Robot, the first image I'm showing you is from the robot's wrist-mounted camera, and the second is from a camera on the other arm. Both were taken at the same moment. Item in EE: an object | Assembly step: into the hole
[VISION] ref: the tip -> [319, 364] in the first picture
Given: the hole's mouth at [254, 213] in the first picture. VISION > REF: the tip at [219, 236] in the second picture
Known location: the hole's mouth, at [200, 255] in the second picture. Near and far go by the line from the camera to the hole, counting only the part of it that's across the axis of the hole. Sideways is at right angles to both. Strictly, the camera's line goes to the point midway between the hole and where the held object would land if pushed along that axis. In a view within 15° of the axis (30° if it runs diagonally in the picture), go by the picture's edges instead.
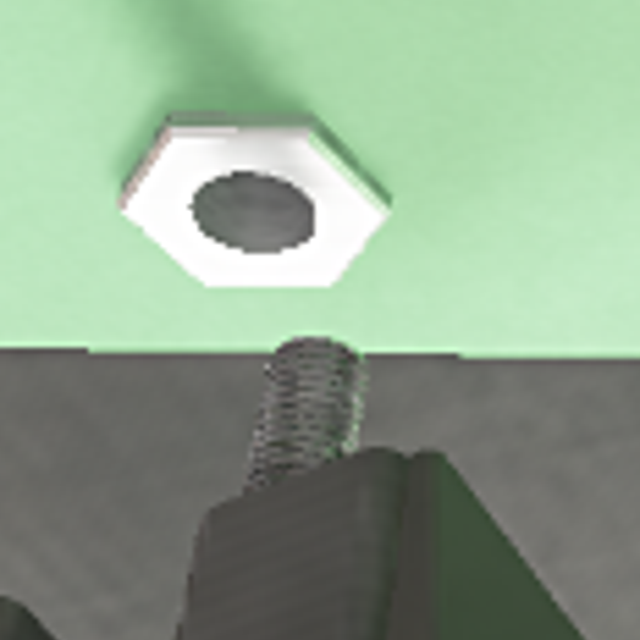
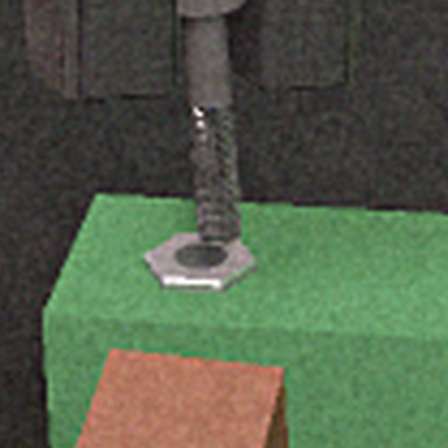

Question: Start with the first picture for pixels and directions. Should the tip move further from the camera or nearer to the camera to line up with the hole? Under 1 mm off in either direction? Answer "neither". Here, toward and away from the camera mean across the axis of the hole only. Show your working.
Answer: The first picture: tip at [319, 364], hole at [254, 213]
The second picture: tip at [219, 236], hole at [200, 255]
Let g be the gap along the axis, d the offset away from the first picture's camera, and s the offset to the right in the first picture
s ≈ 4.1 mm
In the first picture it looks 7.2 mm out along the axis: 0.74 g + 0.67 d - 0.01 s = 7.2
In the second picture it looks 2.1 mm out along the axis: 0.87 g - 0.47 d - 0.18 s = 2.1
Solving: g = 5.7 mm, d = 4.5 mm
=> nearer
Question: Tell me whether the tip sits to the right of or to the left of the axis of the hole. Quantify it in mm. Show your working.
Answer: Tip at [319, 364], hole at [254, 213]
Gap along the axis ≈ 5.7 mm
Pushed straight in, it lands at [329, 282]
Its miss has a component of 84.1 px to the right
Scale that way ≈ 20.56 px/mm
Offset = 84.1 / 20.56 = 4.1 mm
=> right, 4.1 mm
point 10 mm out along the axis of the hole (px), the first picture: [232, 362]
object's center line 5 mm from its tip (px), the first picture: [305, 439]
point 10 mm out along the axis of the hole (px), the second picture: [198, 180]
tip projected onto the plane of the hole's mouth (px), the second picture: [220, 279]
